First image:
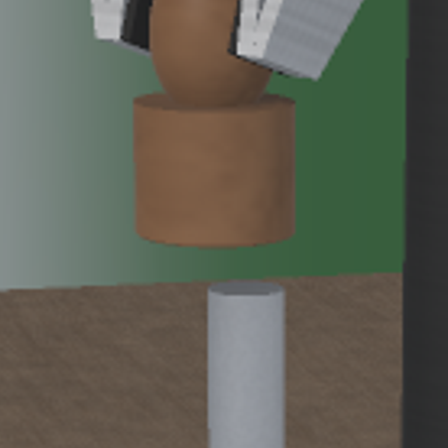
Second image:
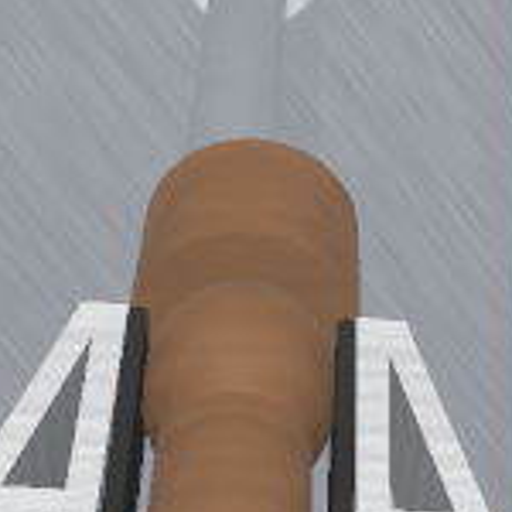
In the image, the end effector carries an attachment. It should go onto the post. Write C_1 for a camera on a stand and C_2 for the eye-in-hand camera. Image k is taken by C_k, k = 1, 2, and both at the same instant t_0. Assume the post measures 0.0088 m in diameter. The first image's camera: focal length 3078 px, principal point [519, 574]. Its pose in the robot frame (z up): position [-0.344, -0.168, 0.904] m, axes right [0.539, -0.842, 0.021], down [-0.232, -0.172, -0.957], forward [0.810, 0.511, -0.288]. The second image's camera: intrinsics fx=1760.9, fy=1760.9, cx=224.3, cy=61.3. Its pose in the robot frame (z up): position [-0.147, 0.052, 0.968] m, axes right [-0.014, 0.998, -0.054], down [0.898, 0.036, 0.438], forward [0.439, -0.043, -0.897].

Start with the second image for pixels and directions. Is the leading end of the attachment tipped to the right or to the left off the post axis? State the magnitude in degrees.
0°
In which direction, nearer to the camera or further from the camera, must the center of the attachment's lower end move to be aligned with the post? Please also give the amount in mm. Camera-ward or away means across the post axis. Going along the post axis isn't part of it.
Further, 2 mm
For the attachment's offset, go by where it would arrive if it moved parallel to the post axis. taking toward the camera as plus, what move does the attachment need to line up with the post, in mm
-2 mm
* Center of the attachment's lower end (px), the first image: [215, 233]
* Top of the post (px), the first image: [245, 288]
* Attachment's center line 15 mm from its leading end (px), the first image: [214, 102]
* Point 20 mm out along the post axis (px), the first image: [244, 115]
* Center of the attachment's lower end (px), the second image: [251, 230]
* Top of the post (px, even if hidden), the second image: [225, 213]
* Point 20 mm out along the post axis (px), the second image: [211, 342]
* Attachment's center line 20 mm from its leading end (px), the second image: [240, 368]
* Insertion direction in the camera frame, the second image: [0.05, -0.44, 0.90]
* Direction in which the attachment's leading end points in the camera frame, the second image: [0.05, -0.44, 0.90]
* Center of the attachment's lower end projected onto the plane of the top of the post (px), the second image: [254, 192]
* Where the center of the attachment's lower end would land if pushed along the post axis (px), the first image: [215, 288]
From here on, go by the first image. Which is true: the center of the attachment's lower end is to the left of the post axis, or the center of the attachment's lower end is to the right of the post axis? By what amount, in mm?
Left, 3 mm
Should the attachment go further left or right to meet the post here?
right
